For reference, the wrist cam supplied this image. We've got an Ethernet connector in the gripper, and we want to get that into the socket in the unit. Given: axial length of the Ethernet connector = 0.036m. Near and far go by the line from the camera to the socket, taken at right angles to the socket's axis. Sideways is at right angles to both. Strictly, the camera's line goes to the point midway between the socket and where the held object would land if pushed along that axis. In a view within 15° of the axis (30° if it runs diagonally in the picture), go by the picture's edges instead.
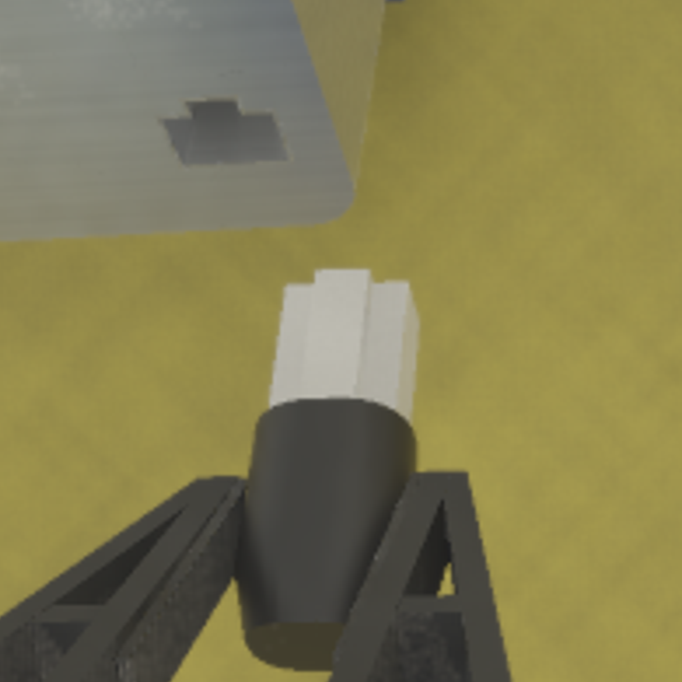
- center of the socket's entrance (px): (226, 139)
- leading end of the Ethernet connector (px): (354, 302)
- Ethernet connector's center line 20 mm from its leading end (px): (333, 481)
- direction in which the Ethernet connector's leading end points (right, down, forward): [-0.03, -0.85, 0.52]
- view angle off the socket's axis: 45°
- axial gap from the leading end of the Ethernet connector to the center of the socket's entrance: 2.59 cm
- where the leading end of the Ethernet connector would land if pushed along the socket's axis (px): (381, 119)
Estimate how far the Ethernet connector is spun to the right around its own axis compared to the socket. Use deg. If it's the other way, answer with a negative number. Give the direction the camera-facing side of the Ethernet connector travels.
+2
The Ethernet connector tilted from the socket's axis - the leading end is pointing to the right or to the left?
left
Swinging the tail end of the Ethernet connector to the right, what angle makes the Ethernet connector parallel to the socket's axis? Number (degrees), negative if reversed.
-2
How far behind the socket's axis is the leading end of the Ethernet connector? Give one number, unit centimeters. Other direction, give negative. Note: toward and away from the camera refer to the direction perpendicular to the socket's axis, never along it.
-0.82
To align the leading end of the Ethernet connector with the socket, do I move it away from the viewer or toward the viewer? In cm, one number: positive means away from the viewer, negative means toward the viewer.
+0.82
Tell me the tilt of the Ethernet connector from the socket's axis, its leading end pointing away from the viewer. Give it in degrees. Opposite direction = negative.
-5
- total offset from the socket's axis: 1.74 cm
